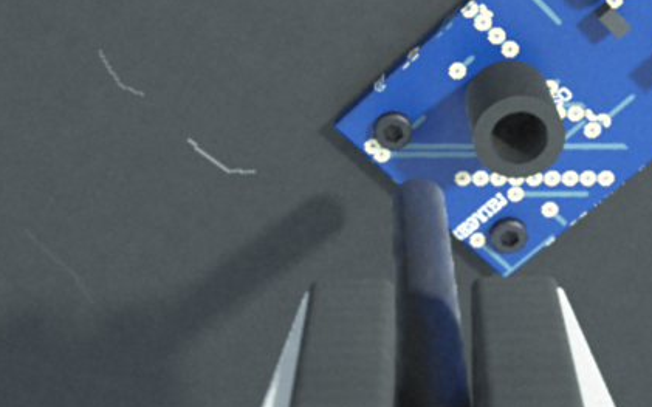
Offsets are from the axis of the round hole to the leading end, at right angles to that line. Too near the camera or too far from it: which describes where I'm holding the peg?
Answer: Too far from it.

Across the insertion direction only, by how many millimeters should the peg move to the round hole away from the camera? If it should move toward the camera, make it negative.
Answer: -6.1 mm

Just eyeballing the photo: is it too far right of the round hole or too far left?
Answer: It's too far left.

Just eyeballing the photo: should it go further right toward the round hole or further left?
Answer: It should go further right.

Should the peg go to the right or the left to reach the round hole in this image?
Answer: The right
